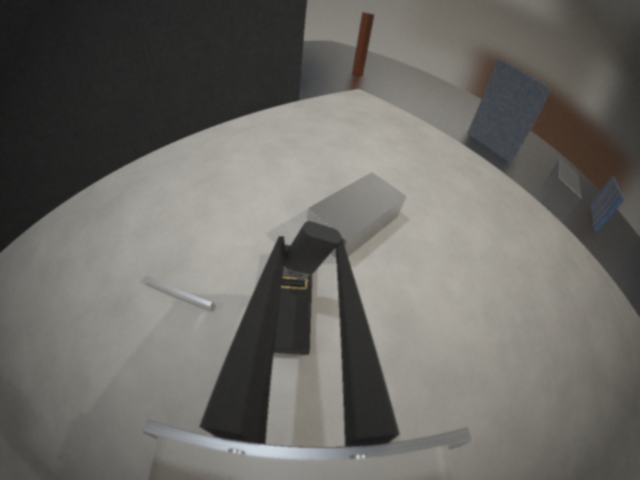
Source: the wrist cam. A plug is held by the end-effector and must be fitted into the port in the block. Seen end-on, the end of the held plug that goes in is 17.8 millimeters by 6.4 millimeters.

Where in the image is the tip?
(292, 273)
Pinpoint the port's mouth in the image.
(293, 282)
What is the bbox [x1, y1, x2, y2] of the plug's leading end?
[279, 266, 304, 280]
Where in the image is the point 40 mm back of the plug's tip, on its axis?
(317, 239)
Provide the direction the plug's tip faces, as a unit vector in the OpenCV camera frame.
[-0.42, 0.57, 0.70]
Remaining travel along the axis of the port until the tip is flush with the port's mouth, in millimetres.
17 mm
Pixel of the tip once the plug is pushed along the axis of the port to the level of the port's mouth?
(292, 285)
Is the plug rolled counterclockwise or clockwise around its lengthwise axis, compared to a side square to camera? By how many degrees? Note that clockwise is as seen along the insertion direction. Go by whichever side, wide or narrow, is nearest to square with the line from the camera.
Counterclockwise, 27°
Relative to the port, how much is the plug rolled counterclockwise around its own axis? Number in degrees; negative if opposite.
1
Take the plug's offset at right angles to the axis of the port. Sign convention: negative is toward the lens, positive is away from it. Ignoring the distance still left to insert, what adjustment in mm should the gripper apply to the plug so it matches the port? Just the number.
2
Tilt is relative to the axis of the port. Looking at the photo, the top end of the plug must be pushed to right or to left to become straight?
left
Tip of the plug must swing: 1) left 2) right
2
